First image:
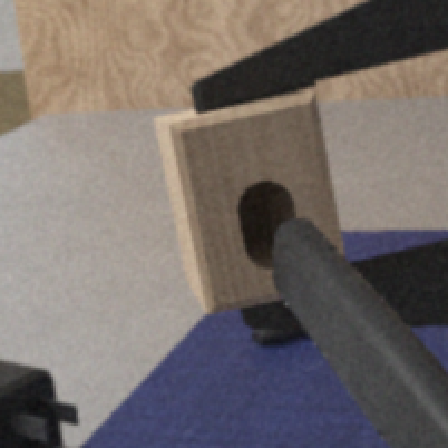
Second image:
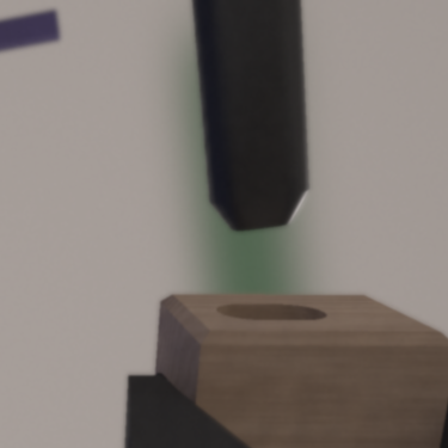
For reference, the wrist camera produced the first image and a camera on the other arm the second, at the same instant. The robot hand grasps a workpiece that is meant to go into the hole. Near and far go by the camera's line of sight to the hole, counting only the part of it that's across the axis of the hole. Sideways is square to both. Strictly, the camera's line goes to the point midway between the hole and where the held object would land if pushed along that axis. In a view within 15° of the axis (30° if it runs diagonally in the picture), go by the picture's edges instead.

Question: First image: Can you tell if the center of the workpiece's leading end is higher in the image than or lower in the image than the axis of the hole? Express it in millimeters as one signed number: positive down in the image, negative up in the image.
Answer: +2.6
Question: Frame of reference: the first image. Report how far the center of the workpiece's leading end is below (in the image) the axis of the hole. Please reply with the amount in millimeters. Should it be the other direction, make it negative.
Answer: +2.6
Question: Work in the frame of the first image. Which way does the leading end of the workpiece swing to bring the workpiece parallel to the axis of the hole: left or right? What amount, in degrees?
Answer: Right, 5°
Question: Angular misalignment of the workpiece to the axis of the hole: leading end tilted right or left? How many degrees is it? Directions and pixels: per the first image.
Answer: Left, 5°
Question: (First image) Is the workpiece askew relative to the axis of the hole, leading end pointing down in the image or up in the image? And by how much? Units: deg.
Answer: Up, 10°
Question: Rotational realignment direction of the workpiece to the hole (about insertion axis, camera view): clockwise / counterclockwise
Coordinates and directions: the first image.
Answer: counterclockwise
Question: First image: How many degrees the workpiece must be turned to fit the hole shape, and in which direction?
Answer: 11° counterclockwise
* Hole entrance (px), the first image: (269, 225)
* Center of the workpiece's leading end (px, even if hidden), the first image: (290, 250)
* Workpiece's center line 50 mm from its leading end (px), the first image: (384, 368)
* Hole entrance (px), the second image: (270, 311)
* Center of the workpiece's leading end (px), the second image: (260, 225)
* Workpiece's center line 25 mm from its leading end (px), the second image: (246, 17)
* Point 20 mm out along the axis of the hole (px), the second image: (288, 157)
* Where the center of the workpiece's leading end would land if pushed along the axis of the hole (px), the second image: (251, 313)
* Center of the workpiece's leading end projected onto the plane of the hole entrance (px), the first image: (279, 242)
